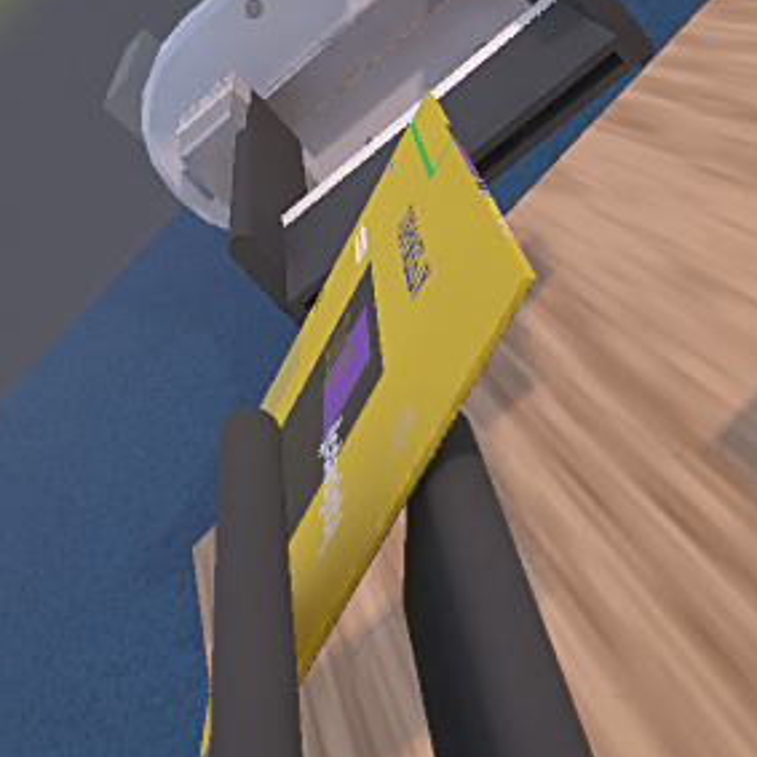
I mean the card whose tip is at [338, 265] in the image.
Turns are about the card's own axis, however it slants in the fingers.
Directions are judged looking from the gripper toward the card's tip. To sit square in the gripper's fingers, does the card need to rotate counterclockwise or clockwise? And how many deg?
Counterclockwise, 26°
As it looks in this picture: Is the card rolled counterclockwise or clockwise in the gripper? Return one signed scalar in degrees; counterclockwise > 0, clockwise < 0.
-26
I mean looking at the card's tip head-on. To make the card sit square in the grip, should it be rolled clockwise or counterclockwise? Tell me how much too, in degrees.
Clockwise, 26°
